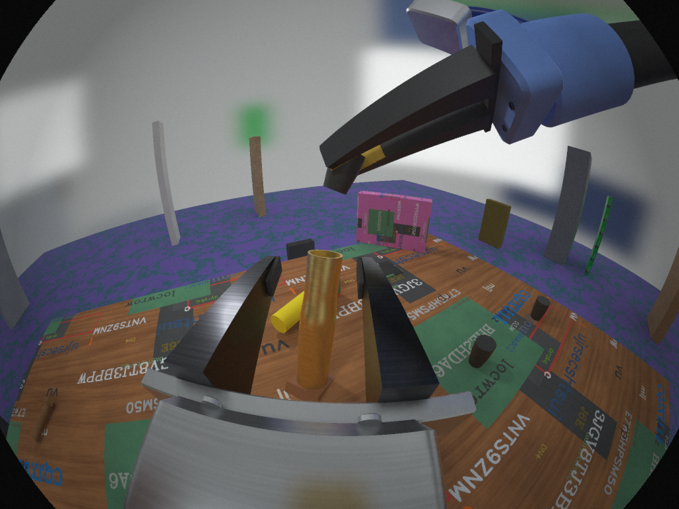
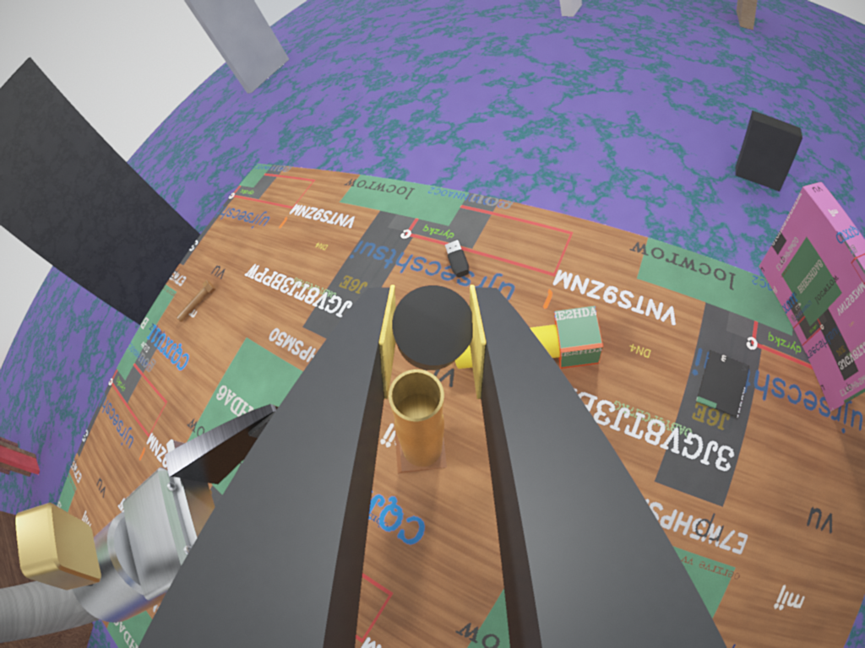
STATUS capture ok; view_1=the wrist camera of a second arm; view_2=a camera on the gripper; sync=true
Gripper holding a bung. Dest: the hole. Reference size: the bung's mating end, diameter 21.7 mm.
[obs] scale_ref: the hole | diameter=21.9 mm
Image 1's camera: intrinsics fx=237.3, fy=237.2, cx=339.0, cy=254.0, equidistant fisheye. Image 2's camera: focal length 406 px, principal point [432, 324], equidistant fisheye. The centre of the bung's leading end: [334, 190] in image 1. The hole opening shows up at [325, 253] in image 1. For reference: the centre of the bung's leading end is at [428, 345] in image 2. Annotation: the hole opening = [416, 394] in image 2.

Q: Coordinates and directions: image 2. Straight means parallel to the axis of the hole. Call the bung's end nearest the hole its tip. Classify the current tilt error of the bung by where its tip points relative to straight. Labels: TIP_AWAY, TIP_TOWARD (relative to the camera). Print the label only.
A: TIP_AWAY
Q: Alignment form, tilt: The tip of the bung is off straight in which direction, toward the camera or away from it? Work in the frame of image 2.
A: The tip is off straight by 14.9° away from the camera.
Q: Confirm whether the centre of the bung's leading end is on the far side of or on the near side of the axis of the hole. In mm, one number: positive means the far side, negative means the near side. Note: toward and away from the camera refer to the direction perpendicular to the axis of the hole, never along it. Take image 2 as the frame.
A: +2.1
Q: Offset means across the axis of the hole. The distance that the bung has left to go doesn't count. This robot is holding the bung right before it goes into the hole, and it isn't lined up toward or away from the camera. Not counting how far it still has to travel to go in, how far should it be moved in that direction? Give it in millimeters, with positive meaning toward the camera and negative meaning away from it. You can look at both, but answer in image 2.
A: +2.1 mm
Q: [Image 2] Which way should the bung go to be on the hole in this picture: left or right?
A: left
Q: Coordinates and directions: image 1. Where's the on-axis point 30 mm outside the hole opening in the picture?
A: [330, 210]
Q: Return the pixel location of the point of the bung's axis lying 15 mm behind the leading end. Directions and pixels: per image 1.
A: [342, 170]
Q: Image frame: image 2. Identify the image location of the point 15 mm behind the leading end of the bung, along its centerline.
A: [430, 335]
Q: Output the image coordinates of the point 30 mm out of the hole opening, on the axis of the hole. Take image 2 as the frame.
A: [413, 368]
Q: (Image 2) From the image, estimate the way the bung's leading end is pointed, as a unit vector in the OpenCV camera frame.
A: [-0.06, 0.25, 0.97]
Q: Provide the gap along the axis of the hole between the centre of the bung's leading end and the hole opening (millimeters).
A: 44.7 mm
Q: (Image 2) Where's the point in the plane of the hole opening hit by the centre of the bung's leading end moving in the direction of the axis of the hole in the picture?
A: [429, 389]
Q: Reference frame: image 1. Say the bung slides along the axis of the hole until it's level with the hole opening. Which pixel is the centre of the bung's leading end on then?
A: [326, 252]
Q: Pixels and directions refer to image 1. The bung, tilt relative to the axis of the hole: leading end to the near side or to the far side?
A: far side
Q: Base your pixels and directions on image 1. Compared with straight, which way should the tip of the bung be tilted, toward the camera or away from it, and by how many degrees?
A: Toward the camera, 5.1°
